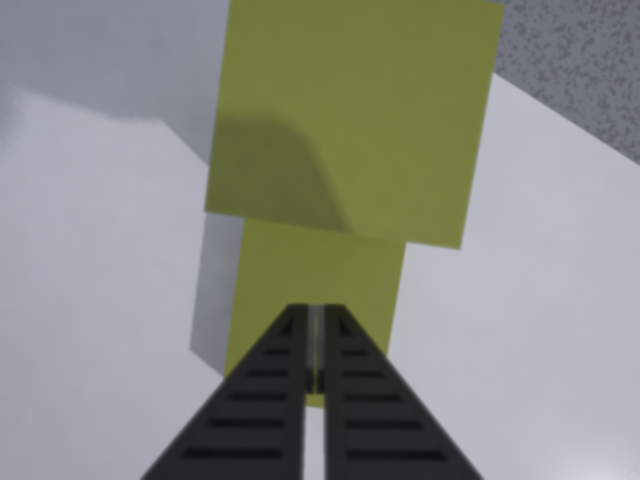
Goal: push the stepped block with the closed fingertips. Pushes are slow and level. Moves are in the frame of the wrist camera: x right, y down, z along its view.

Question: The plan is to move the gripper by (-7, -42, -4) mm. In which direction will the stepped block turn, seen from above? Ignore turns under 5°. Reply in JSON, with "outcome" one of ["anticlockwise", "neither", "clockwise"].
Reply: {"outcome": "clockwise"}
